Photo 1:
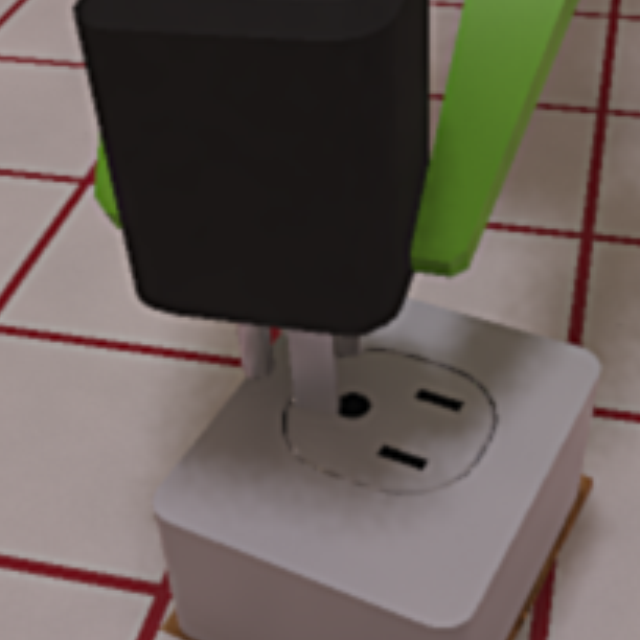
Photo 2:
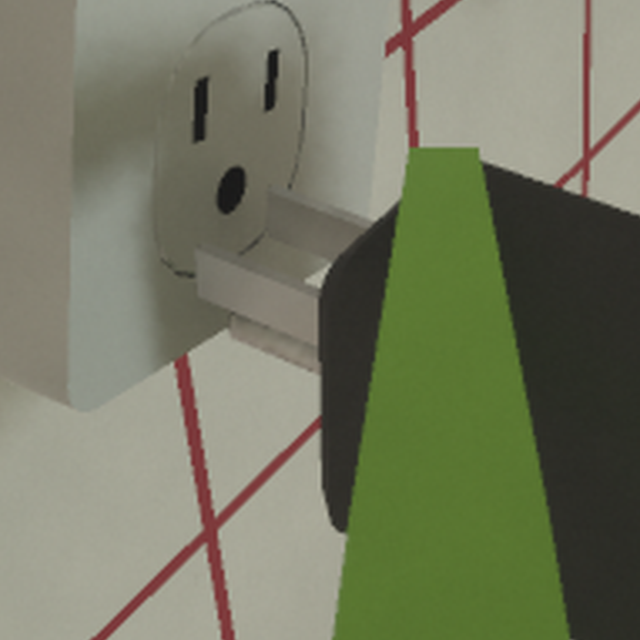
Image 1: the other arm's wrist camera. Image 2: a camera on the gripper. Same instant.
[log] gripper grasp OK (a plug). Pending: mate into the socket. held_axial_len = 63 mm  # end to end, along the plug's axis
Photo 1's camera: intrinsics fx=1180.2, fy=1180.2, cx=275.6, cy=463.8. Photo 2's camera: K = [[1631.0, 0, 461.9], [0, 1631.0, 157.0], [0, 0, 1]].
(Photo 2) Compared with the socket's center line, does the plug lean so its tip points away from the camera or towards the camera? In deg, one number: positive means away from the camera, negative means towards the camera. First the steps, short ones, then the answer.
If it were straight, the plug would be seen about 60° from end-on
It's seen about 61° from end-on
Its tail end leans 61 - 60 = 1° away from the camera, so its tip points towards the camera
=> -1

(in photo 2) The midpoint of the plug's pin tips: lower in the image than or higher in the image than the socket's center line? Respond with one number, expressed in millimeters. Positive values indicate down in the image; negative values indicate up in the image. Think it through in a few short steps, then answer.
Tip at (235, 275), socket at (234, 139)
Gap along the axis ≈ 1.7 mm
Pushed straight in, it lands at (223, 271)
Its miss has a component of 127.9 px down in the image
Scale that way ≈ 9.24 px/mm
Offset = 127.9 / 9.24 = 13.8 mm
=> 13.8

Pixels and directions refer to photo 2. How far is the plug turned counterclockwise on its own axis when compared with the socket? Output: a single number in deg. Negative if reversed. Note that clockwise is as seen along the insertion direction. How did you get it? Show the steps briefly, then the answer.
Across its tip, its midline runs from (232, 214) to (238, 333)
Matched to the socket, that would run from (242, 208) to (229, 340)
So it's rolled about 12° counterclockwise
=> 12

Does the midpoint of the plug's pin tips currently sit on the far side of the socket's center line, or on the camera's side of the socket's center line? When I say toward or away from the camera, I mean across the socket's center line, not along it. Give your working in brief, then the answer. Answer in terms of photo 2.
Photo 2: tip at (235, 275), socket at (234, 139)
Photo 1: tip at (296, 375), socket at (388, 417)
Let g be the gap along the axis, d the offset away from photo 2's camera, and s the offset downward in photo 2
s ≈ 13.9 mm
In photo 2 it looks 4.7 mm out along the axis: 0.85 g + 0.53 d - 0.02 s = 4.7
In photo 1 it looks 6.2 mm out along the axis: 0.71 g - 0.42 d + 0.57 s = 6.2
Solving: g = 1.6 mm, d = 6.8 mm
=> Far side

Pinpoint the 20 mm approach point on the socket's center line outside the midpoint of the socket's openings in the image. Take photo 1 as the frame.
(389, 311)

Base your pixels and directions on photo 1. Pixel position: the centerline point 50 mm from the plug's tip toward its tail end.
(262, 62)

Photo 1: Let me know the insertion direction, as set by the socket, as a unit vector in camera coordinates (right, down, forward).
[0.06, 0.68, 0.73]

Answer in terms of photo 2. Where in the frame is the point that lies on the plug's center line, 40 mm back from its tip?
(560, 407)

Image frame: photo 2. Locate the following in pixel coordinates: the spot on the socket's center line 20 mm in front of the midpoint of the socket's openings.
(394, 191)

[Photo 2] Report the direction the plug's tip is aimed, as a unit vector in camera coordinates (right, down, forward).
[-0.87, -0.30, 0.40]

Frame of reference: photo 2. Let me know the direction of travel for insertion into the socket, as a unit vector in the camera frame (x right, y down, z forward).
[-0.87, -0.27, 0.41]

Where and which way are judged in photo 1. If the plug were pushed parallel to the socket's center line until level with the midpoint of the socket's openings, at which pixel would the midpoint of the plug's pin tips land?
(297, 383)
